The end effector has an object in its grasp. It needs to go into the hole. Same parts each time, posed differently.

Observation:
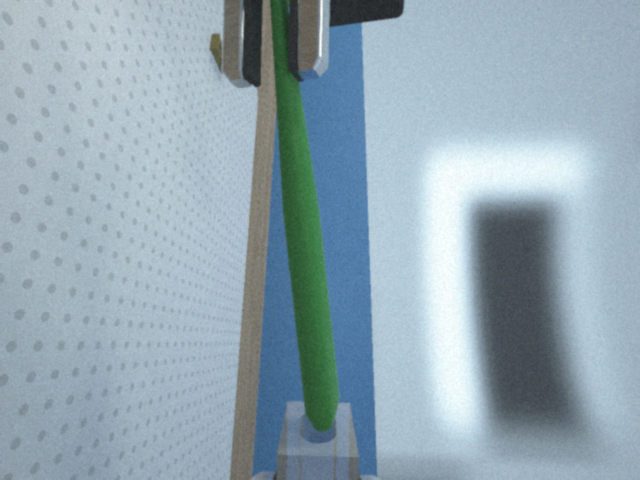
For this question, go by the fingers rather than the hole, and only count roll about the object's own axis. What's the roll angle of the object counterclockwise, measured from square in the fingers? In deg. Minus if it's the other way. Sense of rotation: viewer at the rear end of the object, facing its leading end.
0

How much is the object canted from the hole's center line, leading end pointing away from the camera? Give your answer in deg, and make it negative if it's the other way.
0

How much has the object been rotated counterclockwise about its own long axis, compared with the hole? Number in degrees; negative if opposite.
-16

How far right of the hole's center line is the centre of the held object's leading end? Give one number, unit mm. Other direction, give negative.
1

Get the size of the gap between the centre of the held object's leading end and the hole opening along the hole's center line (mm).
1 mm

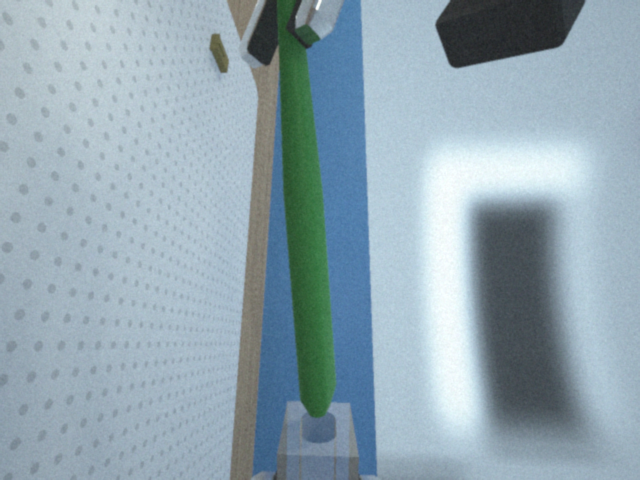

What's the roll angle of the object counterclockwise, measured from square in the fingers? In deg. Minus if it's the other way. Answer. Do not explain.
30

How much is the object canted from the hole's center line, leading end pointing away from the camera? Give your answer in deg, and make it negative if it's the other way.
4

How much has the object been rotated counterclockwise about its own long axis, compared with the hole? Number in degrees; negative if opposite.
-19

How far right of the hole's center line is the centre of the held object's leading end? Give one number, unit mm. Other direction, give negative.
0

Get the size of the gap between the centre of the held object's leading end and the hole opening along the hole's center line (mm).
5 mm

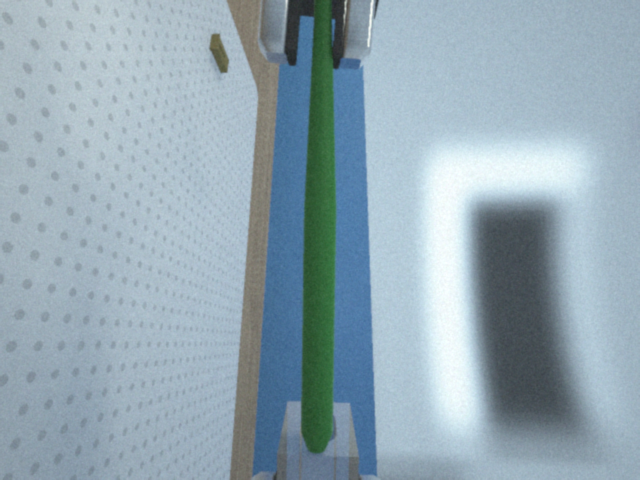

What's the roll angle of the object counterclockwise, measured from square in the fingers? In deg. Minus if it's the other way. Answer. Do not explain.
0

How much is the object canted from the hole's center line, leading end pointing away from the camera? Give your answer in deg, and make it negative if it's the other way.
0

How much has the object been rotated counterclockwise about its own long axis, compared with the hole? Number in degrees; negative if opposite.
1

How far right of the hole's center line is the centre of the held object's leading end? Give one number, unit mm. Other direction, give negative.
0

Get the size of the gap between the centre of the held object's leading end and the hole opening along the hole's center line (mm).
1 mm

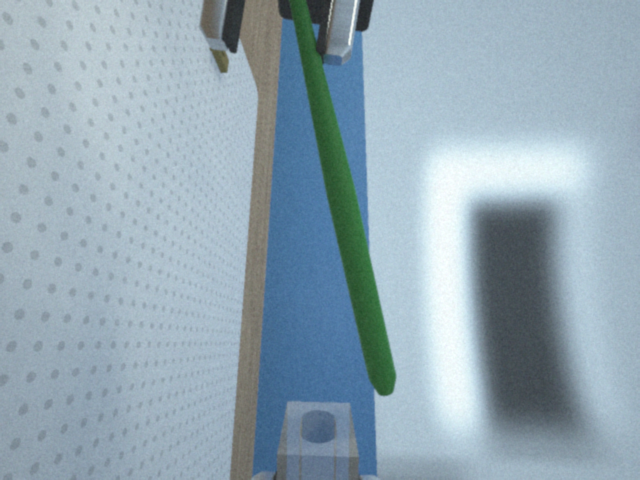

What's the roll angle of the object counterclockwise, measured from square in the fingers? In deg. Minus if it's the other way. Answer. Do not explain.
1

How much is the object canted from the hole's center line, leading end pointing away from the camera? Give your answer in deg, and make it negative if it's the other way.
6

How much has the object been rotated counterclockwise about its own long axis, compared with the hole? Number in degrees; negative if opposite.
-1

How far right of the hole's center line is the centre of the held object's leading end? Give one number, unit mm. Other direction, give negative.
15

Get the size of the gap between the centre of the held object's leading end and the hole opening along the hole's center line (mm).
7 mm

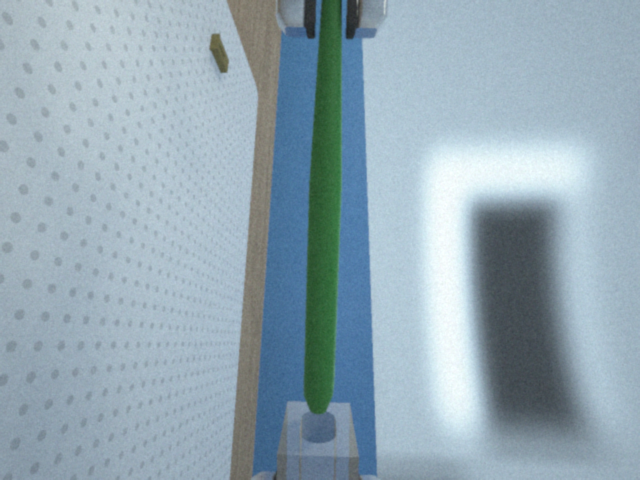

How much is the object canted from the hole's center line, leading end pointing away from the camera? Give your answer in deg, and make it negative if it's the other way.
5

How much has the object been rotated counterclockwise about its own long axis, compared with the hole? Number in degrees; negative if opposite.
-5

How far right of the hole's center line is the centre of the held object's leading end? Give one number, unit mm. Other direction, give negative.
0

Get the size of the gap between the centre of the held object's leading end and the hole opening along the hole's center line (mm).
6 mm

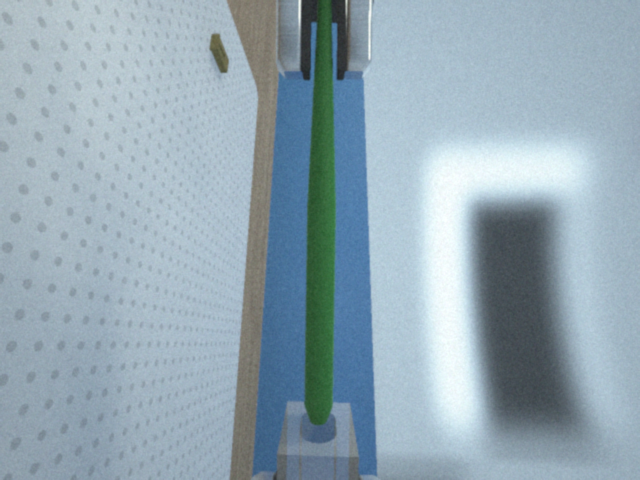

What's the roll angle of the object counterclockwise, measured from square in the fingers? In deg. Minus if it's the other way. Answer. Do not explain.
0

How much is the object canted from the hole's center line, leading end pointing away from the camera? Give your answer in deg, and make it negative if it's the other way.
0

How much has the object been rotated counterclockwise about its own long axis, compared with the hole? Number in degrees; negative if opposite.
0

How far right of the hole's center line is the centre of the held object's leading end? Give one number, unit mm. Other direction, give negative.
0

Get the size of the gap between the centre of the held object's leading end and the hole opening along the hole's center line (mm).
2 mm
